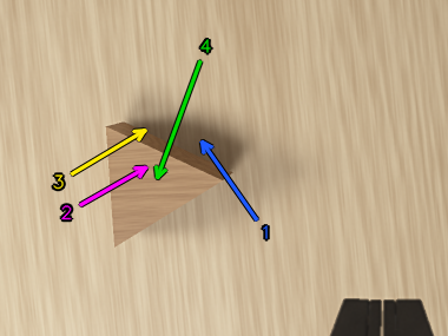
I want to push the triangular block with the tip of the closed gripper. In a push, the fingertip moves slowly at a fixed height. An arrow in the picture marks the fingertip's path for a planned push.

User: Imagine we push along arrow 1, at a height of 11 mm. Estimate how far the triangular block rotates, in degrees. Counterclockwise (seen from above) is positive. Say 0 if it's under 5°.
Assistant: 44
